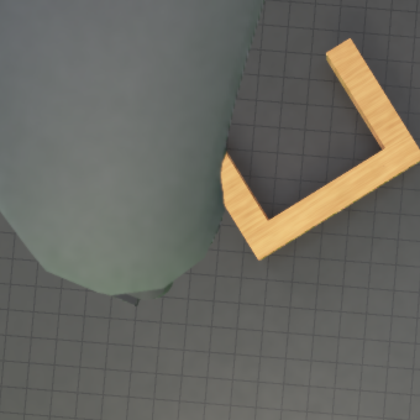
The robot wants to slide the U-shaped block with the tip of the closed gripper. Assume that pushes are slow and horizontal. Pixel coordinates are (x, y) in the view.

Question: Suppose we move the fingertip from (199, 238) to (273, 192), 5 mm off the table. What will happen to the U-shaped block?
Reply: It slides along with almost no turn.
